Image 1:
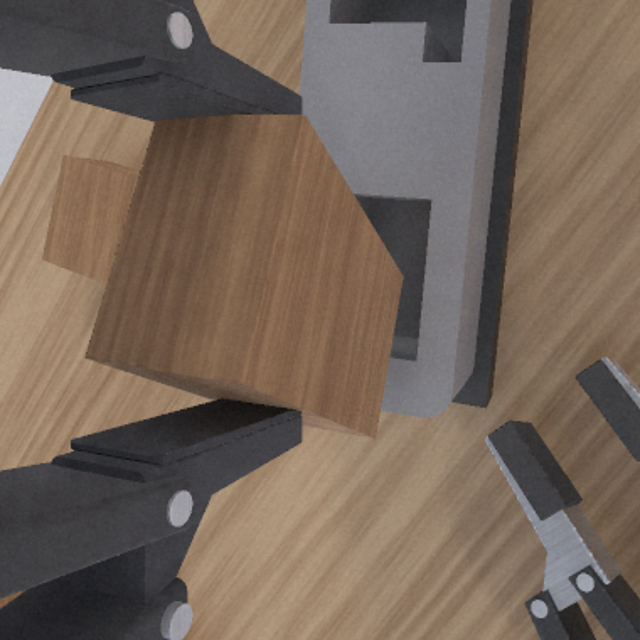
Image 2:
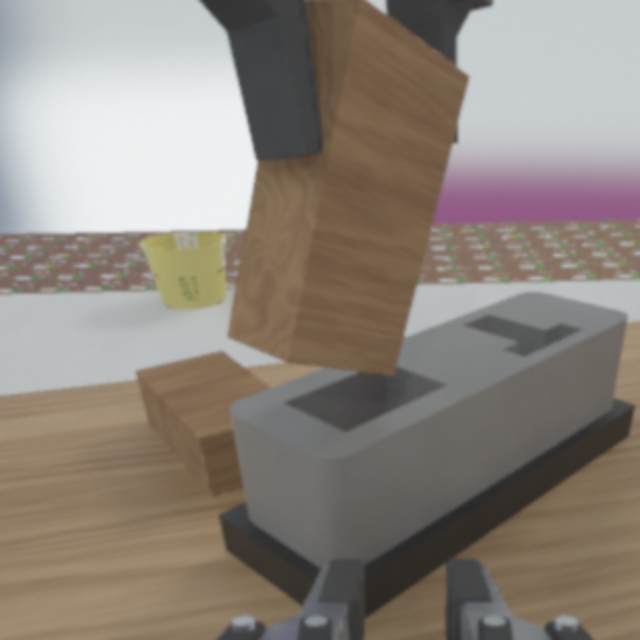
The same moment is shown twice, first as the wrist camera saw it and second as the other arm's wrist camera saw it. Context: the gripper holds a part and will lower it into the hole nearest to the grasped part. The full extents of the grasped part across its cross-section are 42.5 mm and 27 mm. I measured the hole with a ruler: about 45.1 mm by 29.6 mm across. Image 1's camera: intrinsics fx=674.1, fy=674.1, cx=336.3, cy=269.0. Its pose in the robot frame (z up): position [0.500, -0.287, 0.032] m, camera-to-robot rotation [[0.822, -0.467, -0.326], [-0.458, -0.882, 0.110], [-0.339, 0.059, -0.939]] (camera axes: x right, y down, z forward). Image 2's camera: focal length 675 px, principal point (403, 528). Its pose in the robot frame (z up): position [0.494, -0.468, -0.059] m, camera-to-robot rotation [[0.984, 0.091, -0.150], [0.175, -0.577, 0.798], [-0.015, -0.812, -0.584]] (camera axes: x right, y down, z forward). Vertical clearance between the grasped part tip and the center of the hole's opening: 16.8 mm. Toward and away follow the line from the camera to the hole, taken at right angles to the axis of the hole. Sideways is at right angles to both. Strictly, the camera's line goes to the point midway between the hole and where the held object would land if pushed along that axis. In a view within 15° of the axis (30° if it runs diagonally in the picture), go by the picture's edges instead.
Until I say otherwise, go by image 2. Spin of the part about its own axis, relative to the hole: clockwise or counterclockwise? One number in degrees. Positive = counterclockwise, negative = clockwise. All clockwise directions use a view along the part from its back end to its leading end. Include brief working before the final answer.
Across its leading end, its midline runs from (255, 350) to (363, 364)
Matched to the hole, that would run from (255, 349) to (364, 364)
So it's rolled about 1° counterclockwise
=> 1
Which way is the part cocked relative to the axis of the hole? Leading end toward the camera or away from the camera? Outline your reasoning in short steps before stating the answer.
If it were straight, the part would be seen about 69° from end-on
It's seen about 83° from end-on
Its back end leans 83 - 69 = 14° away from the camera, so its leading end points toward the camera
=> Toward
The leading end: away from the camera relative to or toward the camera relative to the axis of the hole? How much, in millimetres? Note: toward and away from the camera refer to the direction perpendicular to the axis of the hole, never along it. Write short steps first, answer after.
Image 2: leading end at (314, 357), hole at (367, 393)
Image 1: leading end at (340, 348), hole at (372, 275)
Let g be the gap along the axis, d the offset away from image 2's camera, and s the offset to the right in image 2
s ≈ -15.4 mm
In image 2 it looks 10.9 mm out along the axis: 0.91 g + 0.41 d + 0.02 s = 10.9
In image 1 it looks 16.7 mm across the axis (down is positive): -0.86 d - 0.52 s = 16.7
Solving: g = 16.9 mm, d = -10.1 mm
=> Toward, 10.1 mm
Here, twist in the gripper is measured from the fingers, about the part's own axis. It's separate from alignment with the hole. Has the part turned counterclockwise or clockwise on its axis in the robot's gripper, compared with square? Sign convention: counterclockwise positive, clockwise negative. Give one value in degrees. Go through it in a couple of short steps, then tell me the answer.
Across its leading end, its midline runs from (255, 350) to (363, 364)
Square in the fingers, that would run from (260, 352) to (358, 362)
So it's rolled about 6° clockwise
=> -6
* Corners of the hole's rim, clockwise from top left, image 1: (330, 191), (431, 199), (416, 361), (318, 346)
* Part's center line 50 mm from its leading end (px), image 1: (270, 293)
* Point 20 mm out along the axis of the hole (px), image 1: (350, 280)
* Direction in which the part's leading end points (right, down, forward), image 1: [0.28, 0.32, 0.91]
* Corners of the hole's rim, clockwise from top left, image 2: (282, 402), (384, 361), (448, 385), (345, 432)
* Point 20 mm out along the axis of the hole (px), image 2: (364, 332)
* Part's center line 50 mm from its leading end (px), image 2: (353, 173)
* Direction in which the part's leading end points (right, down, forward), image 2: [-0.25, 0.91, 0.33]
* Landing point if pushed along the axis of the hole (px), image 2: (319, 410)
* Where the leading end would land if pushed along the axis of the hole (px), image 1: (360, 338)
